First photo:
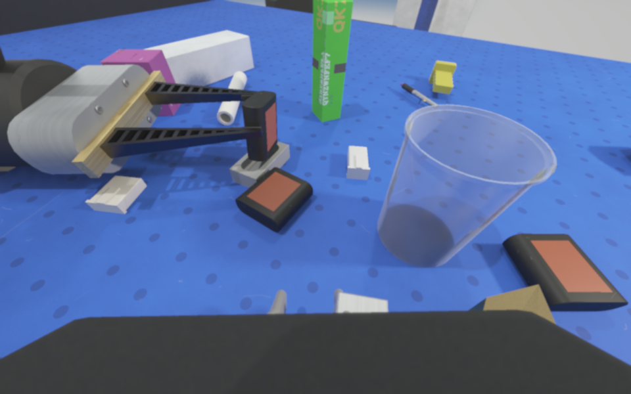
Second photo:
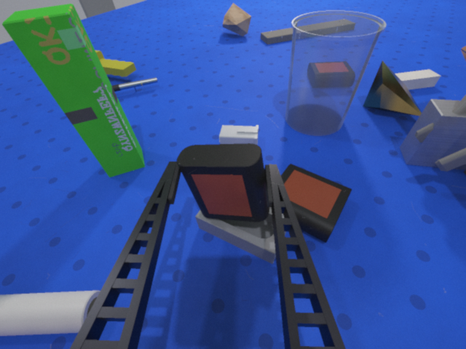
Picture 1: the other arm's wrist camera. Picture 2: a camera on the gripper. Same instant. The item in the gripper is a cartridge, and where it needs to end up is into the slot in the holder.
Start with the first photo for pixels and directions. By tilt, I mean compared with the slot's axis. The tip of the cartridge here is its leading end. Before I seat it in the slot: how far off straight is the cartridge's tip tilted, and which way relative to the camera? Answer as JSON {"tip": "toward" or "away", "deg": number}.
{"tip": "toward", "deg": 7}

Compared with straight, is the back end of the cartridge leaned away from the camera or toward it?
Away from the camera

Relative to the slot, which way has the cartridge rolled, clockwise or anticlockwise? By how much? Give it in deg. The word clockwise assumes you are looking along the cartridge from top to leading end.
16° anticlockwise

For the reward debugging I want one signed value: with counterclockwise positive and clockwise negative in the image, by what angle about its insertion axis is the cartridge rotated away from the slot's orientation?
16°

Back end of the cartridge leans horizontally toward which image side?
Right

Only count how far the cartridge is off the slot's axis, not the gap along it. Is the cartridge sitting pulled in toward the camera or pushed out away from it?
Pushed out away from the camera, 3.4 mm.

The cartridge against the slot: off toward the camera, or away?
away

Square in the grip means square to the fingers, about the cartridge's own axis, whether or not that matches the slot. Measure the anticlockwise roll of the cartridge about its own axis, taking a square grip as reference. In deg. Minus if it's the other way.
-11
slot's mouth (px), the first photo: [260, 155]
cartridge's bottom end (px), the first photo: [263, 149]
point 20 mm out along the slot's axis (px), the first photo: [256, 134]
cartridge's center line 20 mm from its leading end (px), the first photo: [262, 125]
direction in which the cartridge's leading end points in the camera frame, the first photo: [-0.08, 0.77, 0.63]
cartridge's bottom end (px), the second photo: [234, 209]
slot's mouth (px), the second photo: [242, 215]
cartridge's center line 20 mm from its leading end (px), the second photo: [227, 184]
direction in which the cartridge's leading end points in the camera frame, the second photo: [0.20, 0.70, 0.68]
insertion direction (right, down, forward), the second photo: [0.06, 0.67, 0.74]
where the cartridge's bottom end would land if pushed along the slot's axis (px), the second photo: [235, 212]
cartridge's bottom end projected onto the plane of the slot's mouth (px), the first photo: [264, 152]
